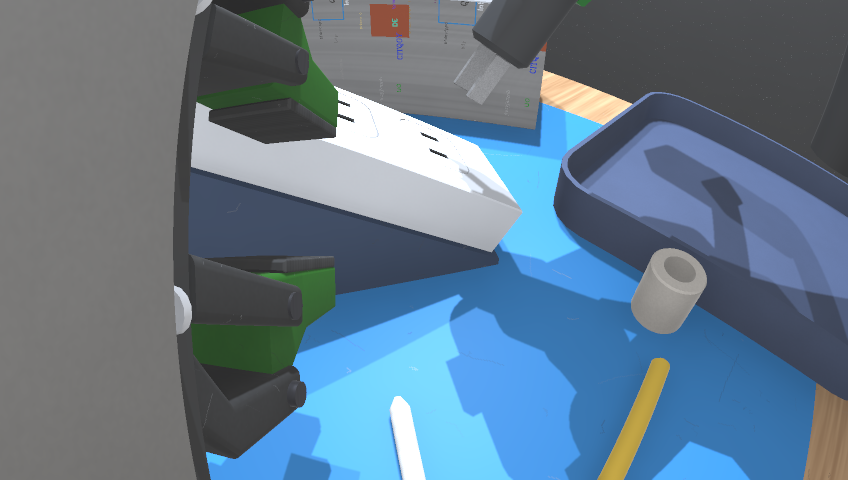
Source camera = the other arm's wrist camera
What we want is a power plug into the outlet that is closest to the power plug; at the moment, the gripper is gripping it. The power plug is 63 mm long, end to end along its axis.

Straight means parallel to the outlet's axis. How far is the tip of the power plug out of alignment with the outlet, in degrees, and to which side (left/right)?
2 degrees, left
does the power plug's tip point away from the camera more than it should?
no
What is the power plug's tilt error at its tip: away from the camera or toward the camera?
The tip is off by 3° toward the camera.
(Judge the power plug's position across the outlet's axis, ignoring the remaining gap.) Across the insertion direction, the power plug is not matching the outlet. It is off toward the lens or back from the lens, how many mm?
Toward the lens, 4.4 mm.
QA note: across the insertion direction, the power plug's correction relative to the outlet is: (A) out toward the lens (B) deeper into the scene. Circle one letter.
B
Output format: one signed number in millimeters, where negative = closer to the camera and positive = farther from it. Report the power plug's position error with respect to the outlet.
-4.4
